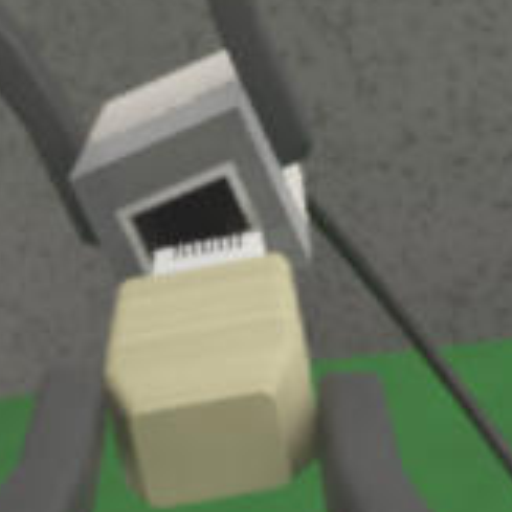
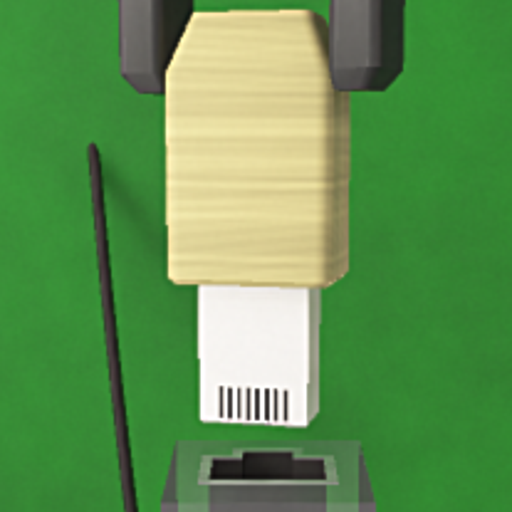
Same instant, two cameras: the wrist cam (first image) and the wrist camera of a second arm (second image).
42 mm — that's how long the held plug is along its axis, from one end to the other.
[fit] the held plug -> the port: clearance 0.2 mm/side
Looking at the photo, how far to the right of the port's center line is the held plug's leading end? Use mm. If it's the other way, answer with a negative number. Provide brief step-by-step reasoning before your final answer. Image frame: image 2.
Tip at (260, 417), port at (267, 469)
Gap along the axis ≈ 4.2 mm
Pushed straight in, it lands at (260, 454)
Its miss has a component of 7.4 px to the left
Scale that way ≈ 9.33 px/mm
Offset = 7.4 / 9.33 = 0.8 mm
Final answer: -0.8

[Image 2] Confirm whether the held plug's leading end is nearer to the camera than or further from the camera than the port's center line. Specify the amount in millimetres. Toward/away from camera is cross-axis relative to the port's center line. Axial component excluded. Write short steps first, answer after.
Image 2: tip at (260, 417), port at (267, 469)
Image 1: tip at (213, 268), port at (190, 223)
Let g be the gap along the axis, d the offset away from image 2's camera, and s the offset to the right in image 2
s ≈ -0.8 mm
In image 2 it looks 5.6 mm out along the axis: 0.94 g + 0.33 d = 5.6
In image 1 it looks 4.6 mm out along the axis: 0.28 g + 0.8 d + 0.52 s = 4.6
Solving: g = 4.3 mm, d = 4.8 mm
Final answer: 4.8 mm further

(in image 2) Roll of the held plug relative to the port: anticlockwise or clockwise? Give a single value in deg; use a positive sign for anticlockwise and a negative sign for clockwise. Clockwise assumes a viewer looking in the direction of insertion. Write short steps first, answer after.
Across its tip, its midline runs from (209, 414) to (313, 420)
Matched to the port, that would run from (206, 417) to (314, 417)
So it's rolled about 13° clockwise
Final answer: -13

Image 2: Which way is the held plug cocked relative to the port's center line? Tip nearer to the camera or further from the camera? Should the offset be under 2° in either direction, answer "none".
nearer
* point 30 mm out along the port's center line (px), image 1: (177, 314)
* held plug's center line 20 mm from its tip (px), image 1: (212, 342)
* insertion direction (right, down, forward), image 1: [0.04, -0.18, 0.98]
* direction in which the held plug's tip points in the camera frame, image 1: [0.02, -0.23, 0.97]
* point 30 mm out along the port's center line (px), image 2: (267, 181)
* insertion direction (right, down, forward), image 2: [0.00, 0.97, 0.23]
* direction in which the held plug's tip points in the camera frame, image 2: [0.00, 0.98, 0.18]
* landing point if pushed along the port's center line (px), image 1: (214, 257)
